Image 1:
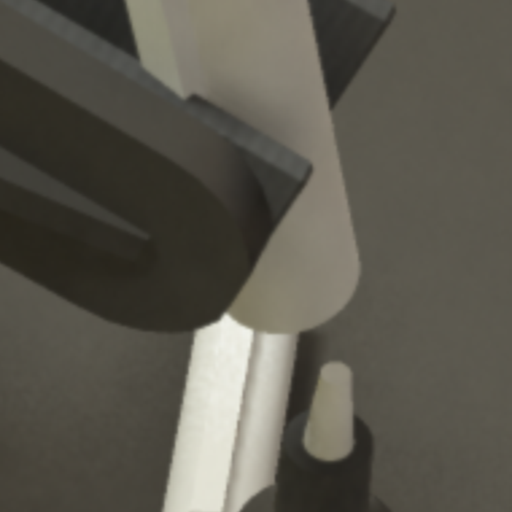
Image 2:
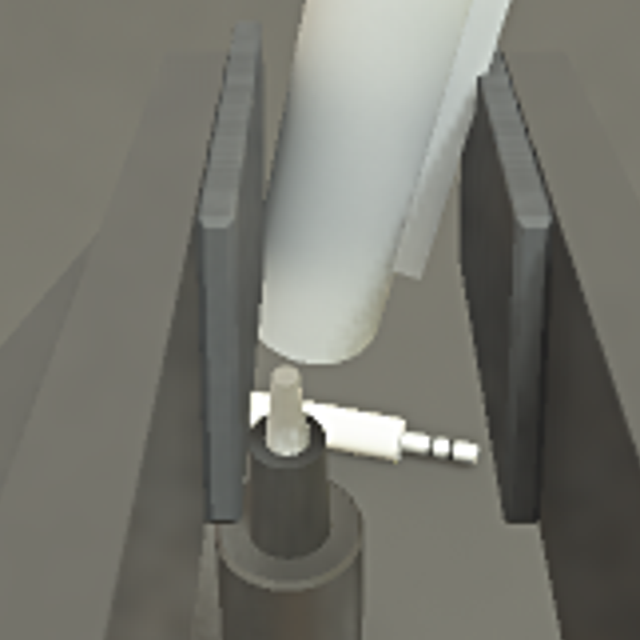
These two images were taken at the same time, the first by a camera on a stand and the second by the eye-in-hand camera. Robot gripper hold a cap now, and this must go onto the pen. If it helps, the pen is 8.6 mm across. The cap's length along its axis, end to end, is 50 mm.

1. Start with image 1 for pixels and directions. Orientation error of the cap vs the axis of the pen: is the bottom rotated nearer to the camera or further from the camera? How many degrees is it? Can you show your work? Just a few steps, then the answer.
Bottom at x=286, y=276
30 mm back along its center line: x=234, y=40
If it were straight, that would be at x=311, y=8
The difference has a component of 31.7 px nearer to the camera
At about 9.25 px/mm, that's 31.7 / 9.25 = 3.4 mm
Its tail end leans asin(3.4 / 30) = 7° that way, so its bottom points further from the camera
So: Further, 7°
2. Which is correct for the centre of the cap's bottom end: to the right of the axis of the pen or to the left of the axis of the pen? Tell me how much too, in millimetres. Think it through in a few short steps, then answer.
Bottom at x=286, y=276, pen at x=336, y=373
Gap along the axis ≈ 12.7 mm
Pushed straight on, it lands at x=277, y=380
Its miss has a component of 57.8 px to the left
Scale that way ≈ 11.98 px/mm
Offset = 57.8 / 11.98 = 4.8 mm
So: Left, 4.8 mm
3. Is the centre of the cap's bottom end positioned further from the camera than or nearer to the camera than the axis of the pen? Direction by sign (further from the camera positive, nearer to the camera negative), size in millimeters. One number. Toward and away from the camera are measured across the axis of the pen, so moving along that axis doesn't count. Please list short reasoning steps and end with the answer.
Image 1: bottom at x=286, y=276, pen at x=336, y=373
Image 2: bottom at x=312, y=309, pen at x=285, y=375
Let g be the gap along the axis, d the offset away from image 1's camera, and s the offset to the right in image 1
s ≈ -4.8 mm
In image 1 it looks 7.4 mm out along the axis: 0.67 g + 0.75 d + 0.01 s = 7.4
In image 2 it looks 2.5 mm across the axis (right is positive): -0.97 d - 0.24 s = 2.5
Solving: g = 12.7 mm, d = -1.4 mm
So: -1.4
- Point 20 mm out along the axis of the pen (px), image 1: x=353, y=207
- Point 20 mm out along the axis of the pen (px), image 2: x=281, y=215
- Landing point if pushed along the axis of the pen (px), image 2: x=313, y=409
